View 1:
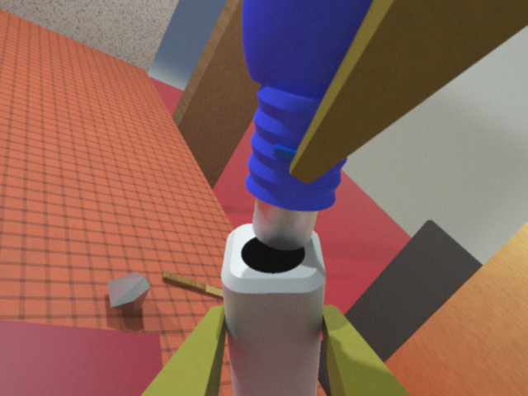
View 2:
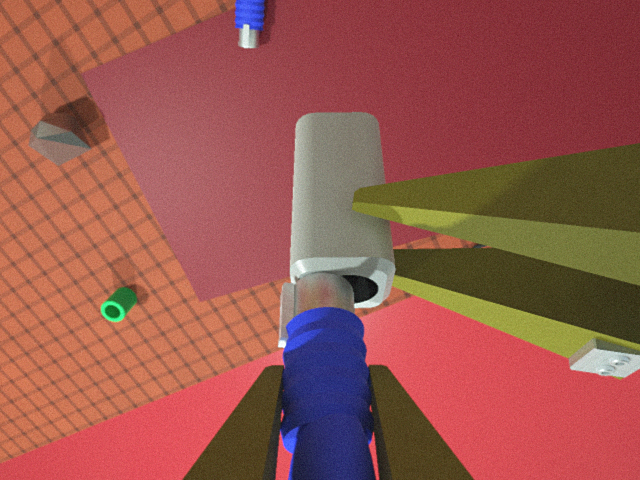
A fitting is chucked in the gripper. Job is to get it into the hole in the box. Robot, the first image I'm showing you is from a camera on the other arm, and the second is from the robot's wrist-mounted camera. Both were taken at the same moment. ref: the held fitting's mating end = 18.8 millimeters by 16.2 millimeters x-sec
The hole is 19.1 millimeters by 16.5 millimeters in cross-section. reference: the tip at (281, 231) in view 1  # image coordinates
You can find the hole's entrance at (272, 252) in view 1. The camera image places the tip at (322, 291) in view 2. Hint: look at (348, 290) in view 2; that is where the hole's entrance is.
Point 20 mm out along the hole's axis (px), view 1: (272, 182)
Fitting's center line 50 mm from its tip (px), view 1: (322, 33)
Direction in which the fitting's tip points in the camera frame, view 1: [-0.14, 0.85, 0.52]
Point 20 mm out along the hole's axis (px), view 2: (351, 362)
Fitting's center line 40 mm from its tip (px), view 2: (327, 447)
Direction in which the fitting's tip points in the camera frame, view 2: [-0.02, -0.72, 0.70]
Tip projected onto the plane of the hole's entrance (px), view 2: (322, 286)
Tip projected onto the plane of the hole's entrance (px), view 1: (281, 236)
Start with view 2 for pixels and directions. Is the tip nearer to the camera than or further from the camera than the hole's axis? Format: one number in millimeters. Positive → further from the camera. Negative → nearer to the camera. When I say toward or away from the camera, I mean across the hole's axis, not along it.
-2.5
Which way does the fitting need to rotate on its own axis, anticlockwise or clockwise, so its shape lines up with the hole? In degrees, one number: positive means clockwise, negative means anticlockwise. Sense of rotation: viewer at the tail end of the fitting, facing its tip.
-12
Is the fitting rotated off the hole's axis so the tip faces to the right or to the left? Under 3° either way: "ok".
ok
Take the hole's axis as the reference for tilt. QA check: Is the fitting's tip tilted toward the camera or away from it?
The tip is tilted 9° away from the camera.
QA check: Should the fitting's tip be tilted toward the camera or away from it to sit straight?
The tip should be tilted 9° toward the camera.
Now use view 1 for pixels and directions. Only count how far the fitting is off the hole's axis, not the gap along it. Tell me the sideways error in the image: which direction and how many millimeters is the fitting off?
Right, 2.3 mm
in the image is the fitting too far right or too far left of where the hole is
too far right
